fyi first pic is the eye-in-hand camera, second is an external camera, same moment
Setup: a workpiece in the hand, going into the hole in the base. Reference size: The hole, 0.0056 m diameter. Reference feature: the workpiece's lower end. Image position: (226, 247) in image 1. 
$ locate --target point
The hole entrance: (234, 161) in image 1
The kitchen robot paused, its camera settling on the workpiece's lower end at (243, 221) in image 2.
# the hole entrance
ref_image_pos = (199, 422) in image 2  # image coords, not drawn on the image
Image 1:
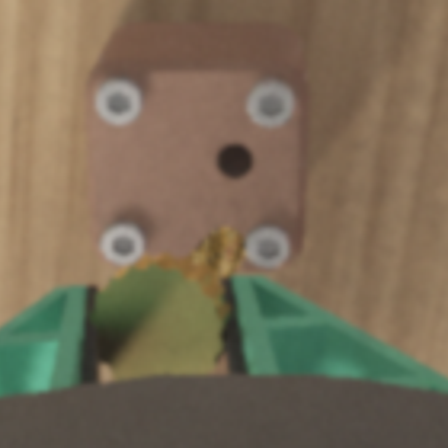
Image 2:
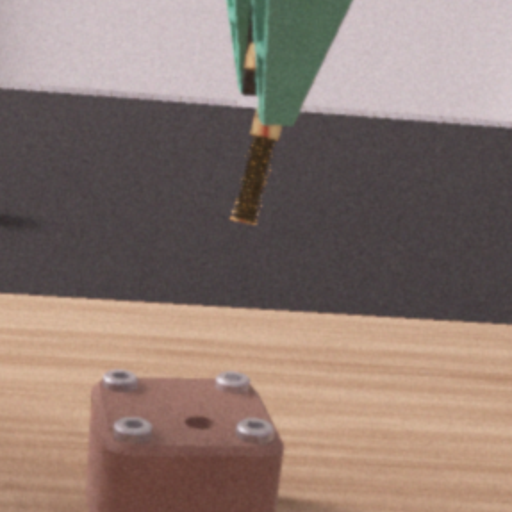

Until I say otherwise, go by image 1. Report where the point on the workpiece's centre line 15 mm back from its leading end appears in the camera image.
(193, 285)

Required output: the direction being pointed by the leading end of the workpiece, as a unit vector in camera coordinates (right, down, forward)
[0.23, -0.18, 0.96]

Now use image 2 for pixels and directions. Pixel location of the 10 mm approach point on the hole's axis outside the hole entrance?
(204, 372)

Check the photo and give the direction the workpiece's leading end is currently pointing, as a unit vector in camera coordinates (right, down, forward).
[-0.22, 0.95, 0.21]

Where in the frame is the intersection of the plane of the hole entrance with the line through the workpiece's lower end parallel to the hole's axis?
(222, 422)

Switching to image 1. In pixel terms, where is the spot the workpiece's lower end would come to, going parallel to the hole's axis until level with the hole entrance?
(234, 133)

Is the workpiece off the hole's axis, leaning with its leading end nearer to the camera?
No

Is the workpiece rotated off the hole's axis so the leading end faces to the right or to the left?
Right

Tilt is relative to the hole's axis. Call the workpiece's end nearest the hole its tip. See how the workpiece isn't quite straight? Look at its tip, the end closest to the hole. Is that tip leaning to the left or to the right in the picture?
Right

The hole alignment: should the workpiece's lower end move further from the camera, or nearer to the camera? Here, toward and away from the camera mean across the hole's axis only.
Further
